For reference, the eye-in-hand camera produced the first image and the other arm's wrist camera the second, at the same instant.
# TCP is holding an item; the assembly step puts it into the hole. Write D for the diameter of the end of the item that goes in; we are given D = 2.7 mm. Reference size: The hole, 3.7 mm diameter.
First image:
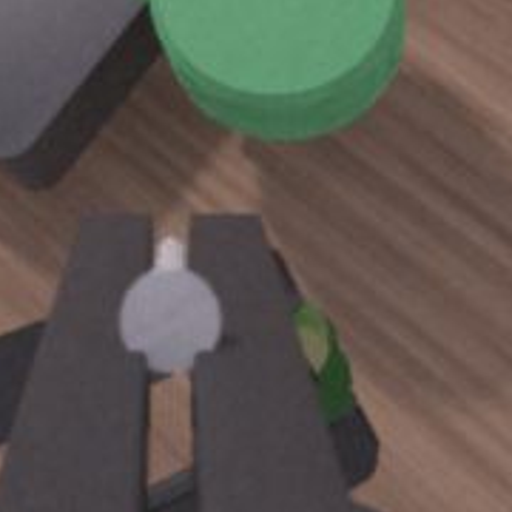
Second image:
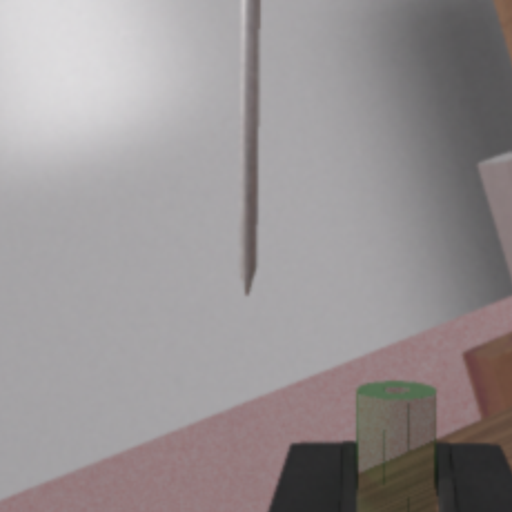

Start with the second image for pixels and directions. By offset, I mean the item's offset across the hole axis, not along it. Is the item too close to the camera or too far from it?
Too close

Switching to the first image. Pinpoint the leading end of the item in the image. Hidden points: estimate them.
(171, 248)

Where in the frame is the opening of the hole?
(302, 380)

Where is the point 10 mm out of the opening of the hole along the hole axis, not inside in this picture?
(311, 394)

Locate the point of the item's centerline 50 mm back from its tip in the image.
(170, 293)

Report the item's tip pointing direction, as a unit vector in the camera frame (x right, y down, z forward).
[0.00, 0.18, 0.98]

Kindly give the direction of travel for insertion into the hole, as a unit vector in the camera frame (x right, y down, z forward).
[0.00, 0.18, 0.98]

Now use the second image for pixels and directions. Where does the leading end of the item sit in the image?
(247, 295)

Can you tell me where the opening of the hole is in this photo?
(396, 390)

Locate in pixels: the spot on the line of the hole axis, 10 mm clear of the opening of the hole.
(397, 320)

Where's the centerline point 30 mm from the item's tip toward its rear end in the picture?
(249, 78)

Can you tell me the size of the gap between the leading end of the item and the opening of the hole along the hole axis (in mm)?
14.3 mm

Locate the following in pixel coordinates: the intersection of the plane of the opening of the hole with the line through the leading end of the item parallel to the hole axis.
(245, 399)

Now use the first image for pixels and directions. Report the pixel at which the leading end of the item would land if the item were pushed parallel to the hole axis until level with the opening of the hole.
(171, 240)

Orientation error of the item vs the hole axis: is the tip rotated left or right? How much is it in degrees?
0°
